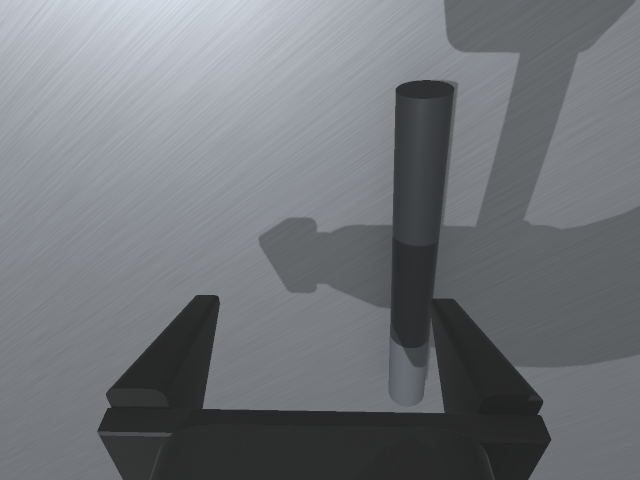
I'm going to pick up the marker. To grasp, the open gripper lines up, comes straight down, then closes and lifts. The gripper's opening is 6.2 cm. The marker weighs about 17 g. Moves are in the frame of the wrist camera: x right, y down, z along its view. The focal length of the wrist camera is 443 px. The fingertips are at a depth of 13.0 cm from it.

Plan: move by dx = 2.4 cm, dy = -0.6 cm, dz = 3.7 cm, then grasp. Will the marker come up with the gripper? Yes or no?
Yes

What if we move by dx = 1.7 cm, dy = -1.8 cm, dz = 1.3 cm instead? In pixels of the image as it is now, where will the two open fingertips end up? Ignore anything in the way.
[281, 240] and [473, 243]

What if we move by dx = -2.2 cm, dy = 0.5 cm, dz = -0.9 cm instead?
[133, 321] and [358, 325]
